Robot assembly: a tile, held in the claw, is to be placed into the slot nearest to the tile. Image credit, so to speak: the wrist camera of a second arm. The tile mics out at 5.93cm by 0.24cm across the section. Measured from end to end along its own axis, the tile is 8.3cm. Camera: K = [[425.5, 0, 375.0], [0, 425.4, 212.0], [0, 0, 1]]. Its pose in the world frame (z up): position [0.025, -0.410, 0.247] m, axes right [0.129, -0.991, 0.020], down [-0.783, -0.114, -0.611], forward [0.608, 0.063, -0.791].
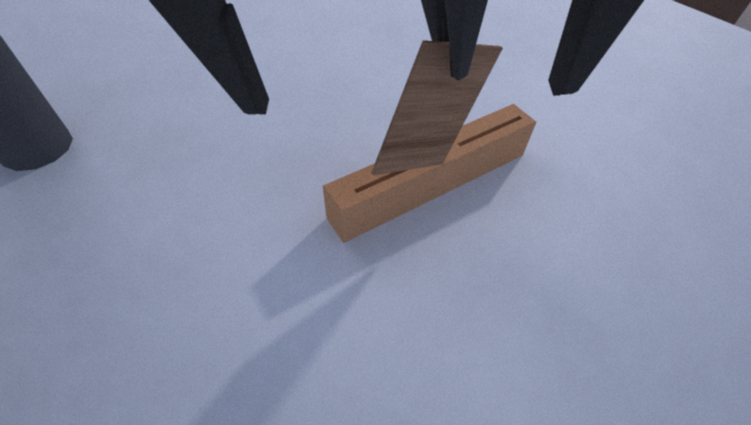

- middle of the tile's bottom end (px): (408, 168)
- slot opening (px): (394, 173)
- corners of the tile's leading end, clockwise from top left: (371, 173), (440, 162), (442, 164), (373, 175)
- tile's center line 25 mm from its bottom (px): (423, 136)
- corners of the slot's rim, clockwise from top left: (353, 189), (428, 156), (431, 159), (356, 193)
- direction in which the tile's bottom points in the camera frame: [-0.30, 0.71, 0.64]
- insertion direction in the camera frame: [-0.02, 0.61, 0.79]
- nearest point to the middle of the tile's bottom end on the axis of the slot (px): (395, 160)
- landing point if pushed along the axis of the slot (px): (407, 181)
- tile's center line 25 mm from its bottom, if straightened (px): (412, 139)
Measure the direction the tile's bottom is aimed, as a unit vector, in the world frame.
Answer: [-0.20, 0.26, -0.94]
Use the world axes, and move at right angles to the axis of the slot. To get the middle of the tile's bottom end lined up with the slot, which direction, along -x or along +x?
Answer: +x
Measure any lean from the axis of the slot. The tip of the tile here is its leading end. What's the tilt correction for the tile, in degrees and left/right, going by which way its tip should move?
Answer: 15° right
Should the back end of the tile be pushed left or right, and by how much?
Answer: Left, 15°
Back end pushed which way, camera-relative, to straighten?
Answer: Toward the camera.
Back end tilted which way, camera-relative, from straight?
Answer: Away from the camera.
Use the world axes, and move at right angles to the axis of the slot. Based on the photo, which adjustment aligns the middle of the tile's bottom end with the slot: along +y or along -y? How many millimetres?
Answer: 9.5 mm +y
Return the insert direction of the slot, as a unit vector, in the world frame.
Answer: [0.00, 0.00, -1.00]
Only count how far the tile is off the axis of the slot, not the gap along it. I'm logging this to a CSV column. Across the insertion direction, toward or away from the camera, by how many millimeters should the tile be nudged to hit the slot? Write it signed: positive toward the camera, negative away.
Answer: -5.9
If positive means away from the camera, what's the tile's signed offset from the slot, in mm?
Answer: -5.9 mm
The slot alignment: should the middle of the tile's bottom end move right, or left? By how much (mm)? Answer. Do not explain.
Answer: 9.4 mm left
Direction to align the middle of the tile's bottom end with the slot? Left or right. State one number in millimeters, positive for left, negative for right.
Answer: +9.4
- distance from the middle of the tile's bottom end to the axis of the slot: 11.1 mm
